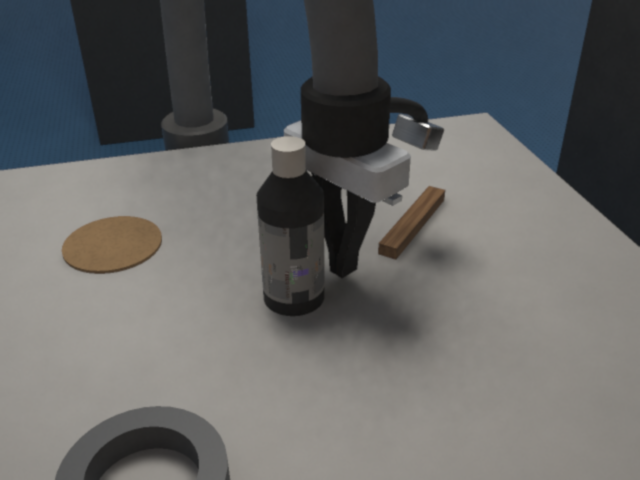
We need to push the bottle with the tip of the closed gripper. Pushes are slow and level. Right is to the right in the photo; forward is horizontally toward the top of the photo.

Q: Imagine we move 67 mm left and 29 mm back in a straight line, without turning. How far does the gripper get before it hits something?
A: About 3 mm
